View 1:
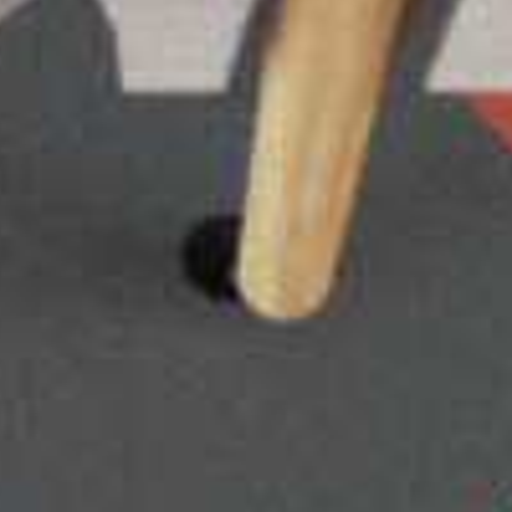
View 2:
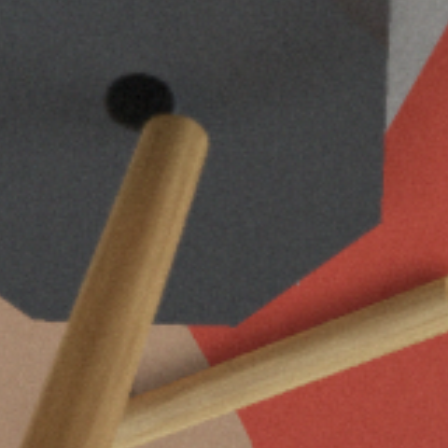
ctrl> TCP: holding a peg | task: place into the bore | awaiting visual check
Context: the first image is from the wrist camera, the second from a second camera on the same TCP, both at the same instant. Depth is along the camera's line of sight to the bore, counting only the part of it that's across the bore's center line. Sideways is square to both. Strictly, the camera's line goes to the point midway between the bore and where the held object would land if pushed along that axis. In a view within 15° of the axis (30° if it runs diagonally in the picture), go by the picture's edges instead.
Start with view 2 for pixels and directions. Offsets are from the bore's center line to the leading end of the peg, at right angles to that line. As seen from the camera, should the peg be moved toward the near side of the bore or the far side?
near
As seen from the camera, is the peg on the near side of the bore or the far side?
far
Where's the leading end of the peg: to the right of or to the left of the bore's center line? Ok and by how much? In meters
Right, 0.0037 m
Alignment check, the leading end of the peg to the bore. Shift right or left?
Left
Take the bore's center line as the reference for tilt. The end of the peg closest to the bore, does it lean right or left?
It leans right.
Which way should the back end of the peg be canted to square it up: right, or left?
It should be canted right.
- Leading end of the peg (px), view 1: (283, 275)
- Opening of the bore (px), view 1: (228, 255)
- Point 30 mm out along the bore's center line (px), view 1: (285, 94)
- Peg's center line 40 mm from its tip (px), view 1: (329, 41)
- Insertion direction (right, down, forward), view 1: [0.00, 0.39, 0.92]
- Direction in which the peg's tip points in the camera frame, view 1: [0.07, 0.39, 0.92]
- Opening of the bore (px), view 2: (140, 102)
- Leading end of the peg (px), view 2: (175, 140)
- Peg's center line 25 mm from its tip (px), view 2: (89, 380)
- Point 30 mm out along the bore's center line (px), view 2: (54, 389)
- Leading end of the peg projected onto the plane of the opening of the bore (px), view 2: (180, 120)
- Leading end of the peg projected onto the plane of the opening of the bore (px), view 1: (278, 287)
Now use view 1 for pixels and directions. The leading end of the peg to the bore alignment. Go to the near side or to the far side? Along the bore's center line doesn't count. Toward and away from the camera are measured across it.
Far side
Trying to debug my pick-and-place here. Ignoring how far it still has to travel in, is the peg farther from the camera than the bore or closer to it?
Closer
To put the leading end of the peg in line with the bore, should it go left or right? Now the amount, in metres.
Left, 0.0038 m
